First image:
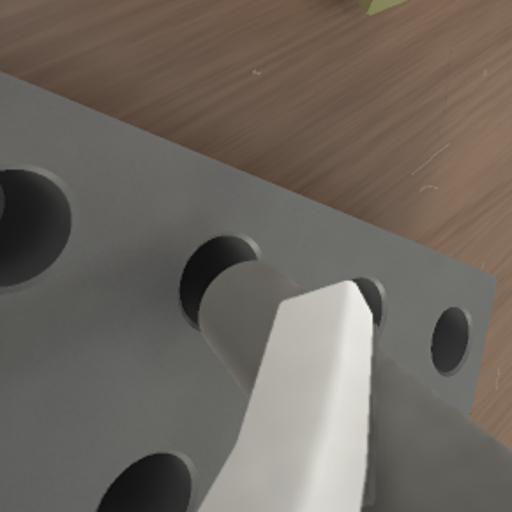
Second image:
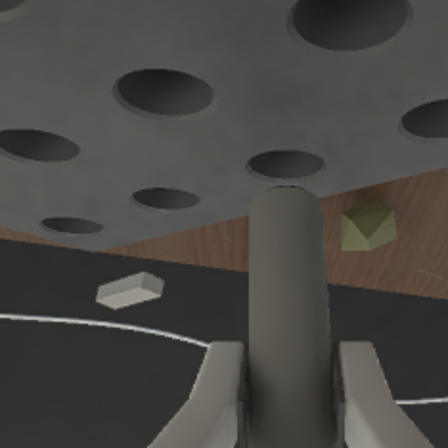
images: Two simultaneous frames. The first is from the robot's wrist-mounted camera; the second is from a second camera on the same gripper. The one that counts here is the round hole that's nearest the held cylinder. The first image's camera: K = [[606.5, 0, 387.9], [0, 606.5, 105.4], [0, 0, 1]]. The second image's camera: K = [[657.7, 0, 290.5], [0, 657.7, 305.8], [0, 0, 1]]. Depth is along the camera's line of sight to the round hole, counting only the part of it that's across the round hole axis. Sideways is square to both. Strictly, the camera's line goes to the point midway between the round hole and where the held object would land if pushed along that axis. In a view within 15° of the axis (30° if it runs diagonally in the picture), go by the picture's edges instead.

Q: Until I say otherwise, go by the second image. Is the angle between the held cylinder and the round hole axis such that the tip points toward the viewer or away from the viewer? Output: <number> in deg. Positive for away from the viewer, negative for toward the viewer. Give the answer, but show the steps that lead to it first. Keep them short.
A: If it were straight, the held cylinder would be seen about 70° from end-on
It's seen about 55° from end-on
Its back end leans 70 - 55 = 15° toward the viewer, so its tip points away from the viewer
So: 15

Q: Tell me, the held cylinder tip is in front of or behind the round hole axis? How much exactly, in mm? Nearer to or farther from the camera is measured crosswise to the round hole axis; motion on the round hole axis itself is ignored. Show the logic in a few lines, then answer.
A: The second image: tip at [285, 203], round hole at [286, 167]
The first image: tip at [242, 303], round hole at [224, 282]
Let g be the gap along the axis, d the offset away from the second image's camera, and s the offset to the right in the second image
s ≈ -0.2 mm
In the second image it looks 9.9 mm out along the axis: 0.92 g + 0.4 d = 9.9
In the first image it looks 3.2 mm across the axis (down is positive): -0.84 d - 0.53 s = 3.2
Solving: g = 12.4 mm, d = -3.7 mm
So: in front, 3.7 mm

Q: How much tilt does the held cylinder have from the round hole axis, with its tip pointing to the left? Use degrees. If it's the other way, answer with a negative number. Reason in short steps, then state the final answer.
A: Tip at [285, 203]
50 mm back along its center line: [290, 369]
If it were straight, that would be at [285, 381]
The difference has a component of 5.0 px to the right
At about 3.88 px/mm, that's 5.0 / 3.88 = 1.3 mm
Its back end leans asin(1.3 / 50) = 1° that way, so its tip points to the left
So: 1

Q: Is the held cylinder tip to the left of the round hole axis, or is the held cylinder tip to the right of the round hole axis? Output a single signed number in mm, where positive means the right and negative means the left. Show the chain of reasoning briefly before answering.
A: Tip at [285, 203], round hole at [286, 167]
Gap along the axis ≈ 12.3 mm
Pushed straight in, it lands at [285, 162]
Its miss has a component of 0.7 px to the left
Scale that way ≈ 3.47 px/mm
Offset = 0.7 / 3.47 = 0.2 mm
So: -0.2
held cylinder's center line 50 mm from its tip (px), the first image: [356, 420]
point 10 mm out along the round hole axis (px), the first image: [248, 289]
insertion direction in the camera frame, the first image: [-0.73, 0.02, 0.68]
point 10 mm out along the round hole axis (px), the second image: [286, 200]
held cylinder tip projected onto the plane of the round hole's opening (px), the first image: [213, 293]
